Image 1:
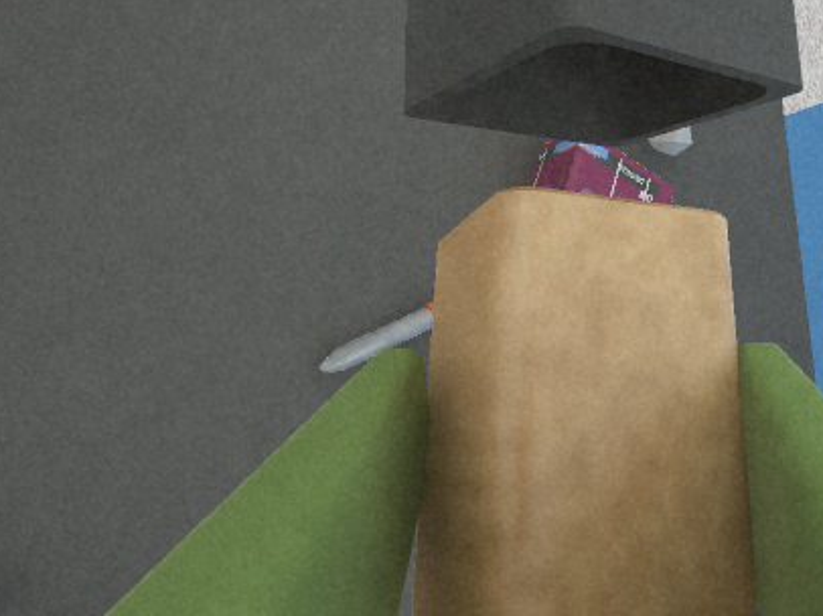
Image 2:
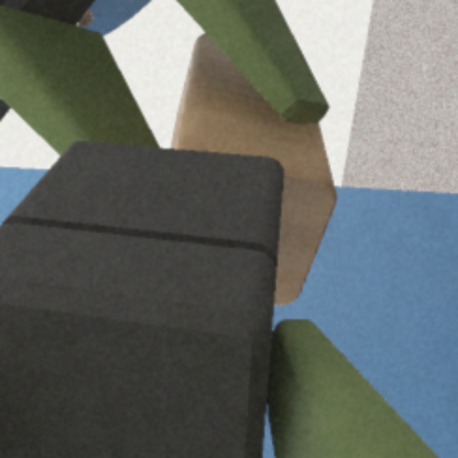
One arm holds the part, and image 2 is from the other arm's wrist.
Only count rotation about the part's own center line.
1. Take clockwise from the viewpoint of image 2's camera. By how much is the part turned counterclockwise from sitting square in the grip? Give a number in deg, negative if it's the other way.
+27

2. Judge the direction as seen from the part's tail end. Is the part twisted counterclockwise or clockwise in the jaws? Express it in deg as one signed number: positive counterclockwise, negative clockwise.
-27

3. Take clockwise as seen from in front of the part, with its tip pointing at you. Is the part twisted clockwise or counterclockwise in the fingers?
Counterclockwise
